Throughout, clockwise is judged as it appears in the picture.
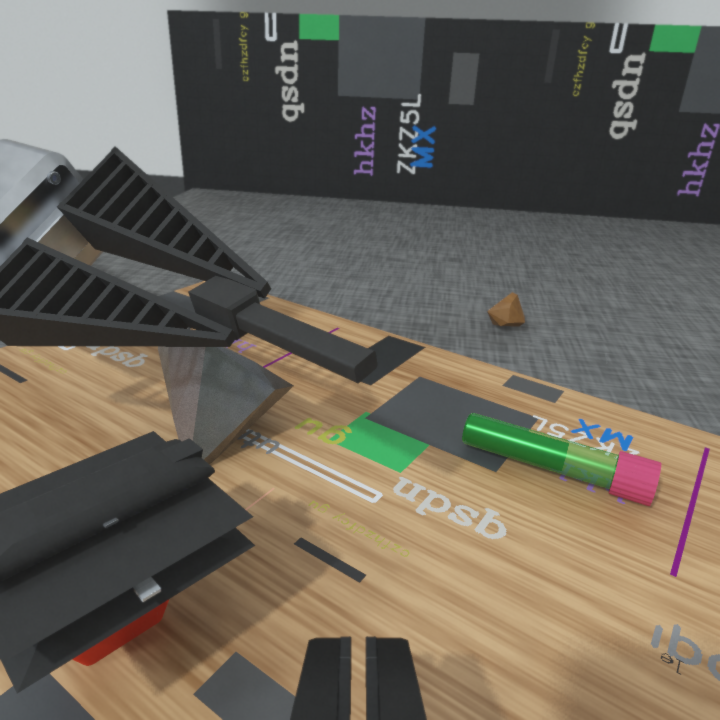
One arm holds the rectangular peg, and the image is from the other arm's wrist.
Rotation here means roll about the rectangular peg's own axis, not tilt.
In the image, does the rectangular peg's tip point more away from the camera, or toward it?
toward
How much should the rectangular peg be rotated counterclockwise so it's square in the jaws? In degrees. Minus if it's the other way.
20
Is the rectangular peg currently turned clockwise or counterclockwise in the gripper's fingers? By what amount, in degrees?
20° clockwise
